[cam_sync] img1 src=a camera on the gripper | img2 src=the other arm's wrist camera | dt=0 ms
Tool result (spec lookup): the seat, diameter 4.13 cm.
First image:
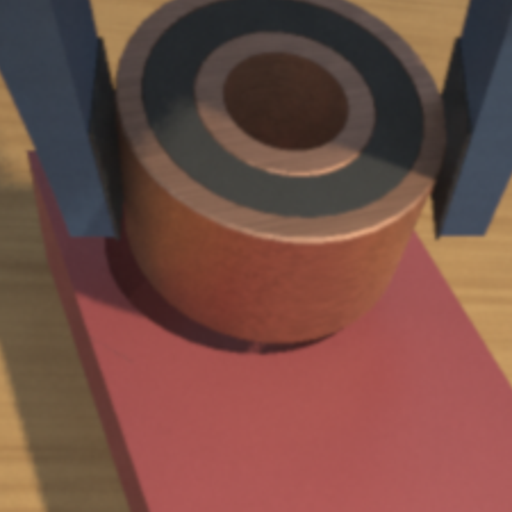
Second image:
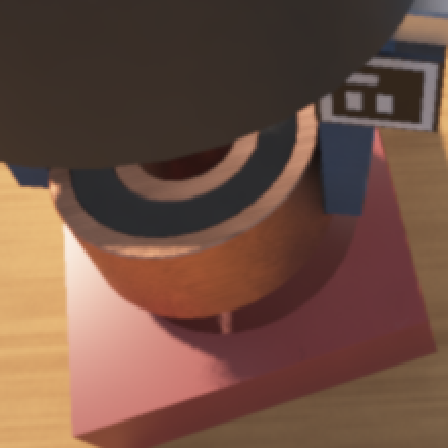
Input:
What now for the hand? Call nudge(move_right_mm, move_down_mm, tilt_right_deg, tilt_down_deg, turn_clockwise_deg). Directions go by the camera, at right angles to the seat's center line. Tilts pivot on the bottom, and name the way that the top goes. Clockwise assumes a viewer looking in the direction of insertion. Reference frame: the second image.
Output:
nudge(3.0, -0.2, 0, 9, 0)
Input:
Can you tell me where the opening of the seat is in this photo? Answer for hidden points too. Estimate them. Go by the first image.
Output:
(242, 251)
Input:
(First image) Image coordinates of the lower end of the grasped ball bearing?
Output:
(265, 223)
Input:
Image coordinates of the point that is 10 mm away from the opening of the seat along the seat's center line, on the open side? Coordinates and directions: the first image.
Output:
(249, 190)
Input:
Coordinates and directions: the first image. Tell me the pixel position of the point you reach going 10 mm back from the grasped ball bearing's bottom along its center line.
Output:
(275, 165)
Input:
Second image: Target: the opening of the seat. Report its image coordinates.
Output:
(242, 214)
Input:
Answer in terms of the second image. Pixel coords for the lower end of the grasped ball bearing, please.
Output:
(216, 204)
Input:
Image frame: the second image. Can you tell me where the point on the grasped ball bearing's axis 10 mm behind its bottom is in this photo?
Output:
(201, 172)
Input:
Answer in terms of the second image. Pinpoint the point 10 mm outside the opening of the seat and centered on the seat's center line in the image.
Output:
(226, 192)
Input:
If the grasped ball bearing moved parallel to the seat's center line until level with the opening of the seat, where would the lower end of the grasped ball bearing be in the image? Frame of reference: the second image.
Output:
(225, 215)
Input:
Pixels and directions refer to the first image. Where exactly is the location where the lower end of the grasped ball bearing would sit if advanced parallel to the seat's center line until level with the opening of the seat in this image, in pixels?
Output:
(261, 252)
